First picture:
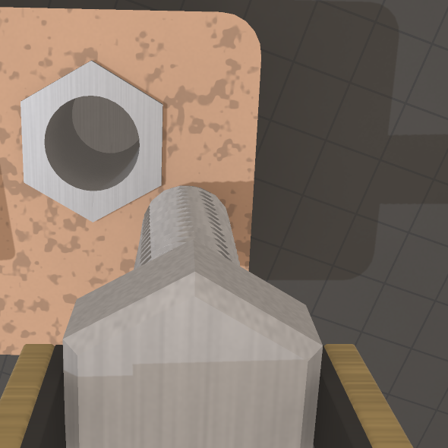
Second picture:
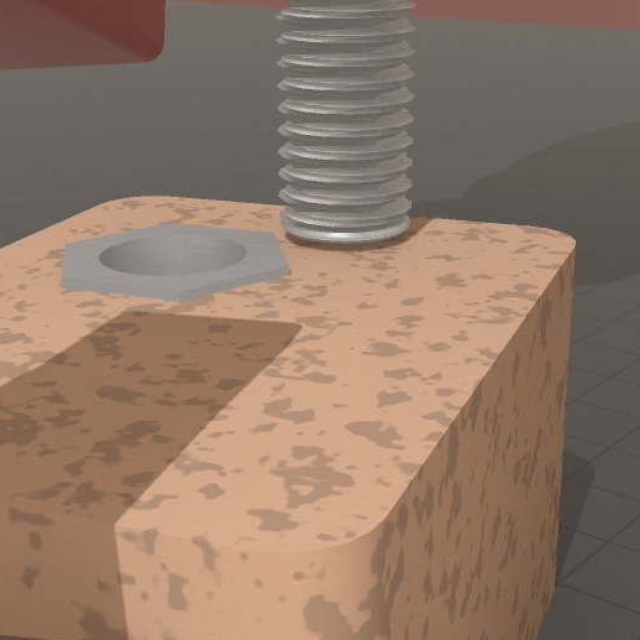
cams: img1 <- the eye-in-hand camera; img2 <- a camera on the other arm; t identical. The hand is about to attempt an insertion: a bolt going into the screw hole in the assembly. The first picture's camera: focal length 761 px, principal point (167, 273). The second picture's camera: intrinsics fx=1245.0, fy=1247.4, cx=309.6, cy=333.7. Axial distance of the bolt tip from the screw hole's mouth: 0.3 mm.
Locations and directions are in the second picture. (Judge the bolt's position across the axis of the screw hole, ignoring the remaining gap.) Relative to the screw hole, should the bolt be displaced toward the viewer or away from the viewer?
Toward the viewer
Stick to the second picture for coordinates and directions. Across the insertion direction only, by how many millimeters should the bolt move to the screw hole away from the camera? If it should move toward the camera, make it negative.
-11.8 mm
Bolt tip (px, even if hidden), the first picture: (185, 226)
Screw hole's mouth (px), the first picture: (92, 144)
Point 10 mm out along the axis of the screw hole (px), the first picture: (87, 152)
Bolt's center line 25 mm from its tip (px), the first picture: (186, 262)
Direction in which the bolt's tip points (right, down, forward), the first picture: [0.02, -0.33, 0.94]
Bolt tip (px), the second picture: (345, 226)
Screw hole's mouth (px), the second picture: (173, 254)
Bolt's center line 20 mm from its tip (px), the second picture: (345, 91)
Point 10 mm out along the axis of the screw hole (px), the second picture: (169, 183)
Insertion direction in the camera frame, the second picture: [0.01, 0.94, 0.34]
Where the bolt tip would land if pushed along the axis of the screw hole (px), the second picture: (345, 228)
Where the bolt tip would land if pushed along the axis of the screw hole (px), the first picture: (185, 226)
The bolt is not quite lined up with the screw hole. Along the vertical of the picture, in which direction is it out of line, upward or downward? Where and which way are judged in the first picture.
Downward
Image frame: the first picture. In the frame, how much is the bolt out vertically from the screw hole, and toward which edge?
18.4 mm, toward the bottom edge
